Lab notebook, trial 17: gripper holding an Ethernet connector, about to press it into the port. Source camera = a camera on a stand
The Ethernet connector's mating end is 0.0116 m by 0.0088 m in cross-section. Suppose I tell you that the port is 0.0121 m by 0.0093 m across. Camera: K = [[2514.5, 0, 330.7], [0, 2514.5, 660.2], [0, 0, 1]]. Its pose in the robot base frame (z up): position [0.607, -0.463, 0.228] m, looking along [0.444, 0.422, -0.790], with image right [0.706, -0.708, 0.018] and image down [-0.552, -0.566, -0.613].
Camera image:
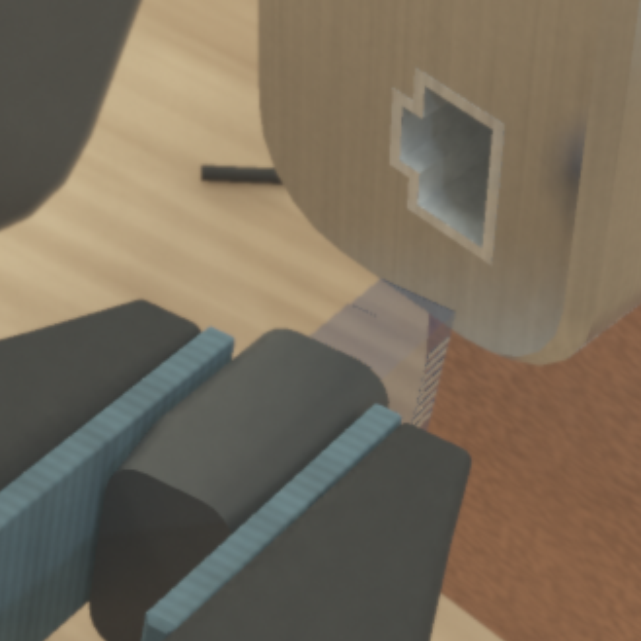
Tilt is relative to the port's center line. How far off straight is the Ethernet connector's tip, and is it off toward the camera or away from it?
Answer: 20°, away from the camera

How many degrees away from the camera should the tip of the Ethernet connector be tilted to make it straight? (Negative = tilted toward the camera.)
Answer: -20°

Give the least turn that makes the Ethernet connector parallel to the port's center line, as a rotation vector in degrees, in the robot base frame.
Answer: [0, -15, -14]

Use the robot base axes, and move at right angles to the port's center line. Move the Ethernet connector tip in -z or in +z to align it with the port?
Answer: +z

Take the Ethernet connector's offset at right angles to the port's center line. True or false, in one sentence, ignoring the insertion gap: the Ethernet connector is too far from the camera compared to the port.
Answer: True, it is too far from the camera.

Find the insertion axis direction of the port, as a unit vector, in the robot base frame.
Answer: [1.00, 0.00, 0.00]

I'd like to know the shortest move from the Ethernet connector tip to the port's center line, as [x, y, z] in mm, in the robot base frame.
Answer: [0.0, 6.1, 8.4]

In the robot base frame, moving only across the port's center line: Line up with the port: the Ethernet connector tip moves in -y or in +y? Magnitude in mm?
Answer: 6 mm +y

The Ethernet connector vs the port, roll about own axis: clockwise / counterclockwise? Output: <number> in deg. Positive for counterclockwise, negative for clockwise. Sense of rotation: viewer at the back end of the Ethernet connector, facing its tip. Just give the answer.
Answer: 0

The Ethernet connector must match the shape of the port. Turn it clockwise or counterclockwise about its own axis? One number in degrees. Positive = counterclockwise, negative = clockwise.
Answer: 0
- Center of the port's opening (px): (454, 168)
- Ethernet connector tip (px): (405, 356)
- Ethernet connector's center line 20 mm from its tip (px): (277, 471)
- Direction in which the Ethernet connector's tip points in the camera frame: [0.48, -0.50, 0.72]
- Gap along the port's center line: 11 mm
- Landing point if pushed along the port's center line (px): (504, 285)
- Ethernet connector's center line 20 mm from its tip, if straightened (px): (219, 490)
